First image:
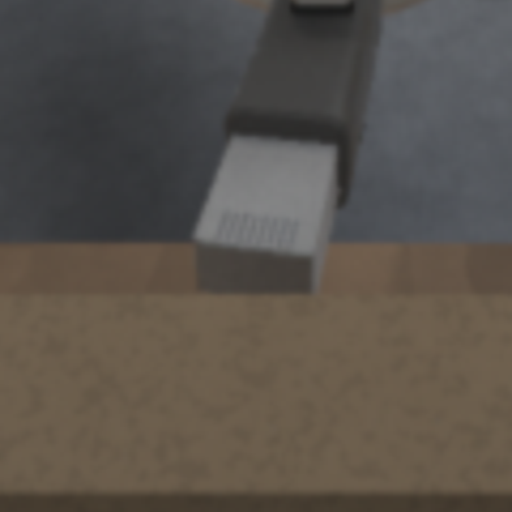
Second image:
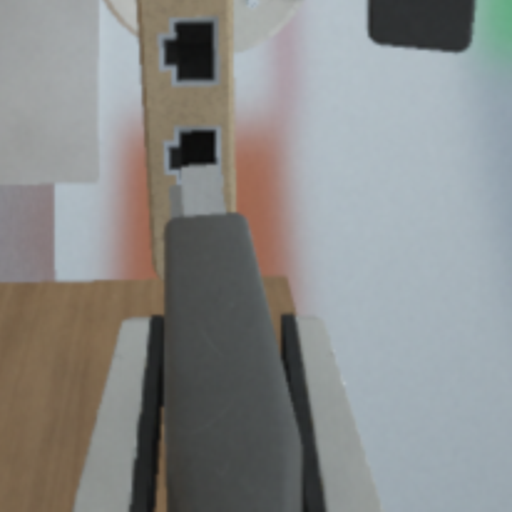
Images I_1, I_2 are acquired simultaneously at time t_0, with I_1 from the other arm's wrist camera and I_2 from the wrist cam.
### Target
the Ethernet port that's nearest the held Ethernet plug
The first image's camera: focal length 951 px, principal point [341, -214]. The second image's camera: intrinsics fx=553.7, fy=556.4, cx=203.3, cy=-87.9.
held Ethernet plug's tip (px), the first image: [253, 274]
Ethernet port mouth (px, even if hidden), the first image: [257, 355]
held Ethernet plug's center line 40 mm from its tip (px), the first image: [324, 31]
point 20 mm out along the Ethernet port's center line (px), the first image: [273, 199]
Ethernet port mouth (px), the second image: [198, 157]
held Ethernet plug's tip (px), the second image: [200, 195]
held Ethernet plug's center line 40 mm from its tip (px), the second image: [225, 415]
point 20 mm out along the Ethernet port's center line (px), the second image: [195, 241]
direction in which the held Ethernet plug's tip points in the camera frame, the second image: [-0.08, -0.10, 0.99]
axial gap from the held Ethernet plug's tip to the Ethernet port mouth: 8.8 mm
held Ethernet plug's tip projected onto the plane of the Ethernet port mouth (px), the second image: [200, 162]
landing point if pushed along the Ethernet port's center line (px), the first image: [244, 351]
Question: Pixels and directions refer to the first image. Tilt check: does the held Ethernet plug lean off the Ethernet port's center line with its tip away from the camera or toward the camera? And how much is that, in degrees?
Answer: away, 6.3 degrees
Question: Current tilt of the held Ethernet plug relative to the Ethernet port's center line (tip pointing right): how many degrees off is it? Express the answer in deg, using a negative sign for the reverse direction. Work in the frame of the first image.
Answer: -8.2
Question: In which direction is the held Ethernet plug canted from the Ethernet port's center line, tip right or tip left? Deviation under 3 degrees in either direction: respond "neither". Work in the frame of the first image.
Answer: left
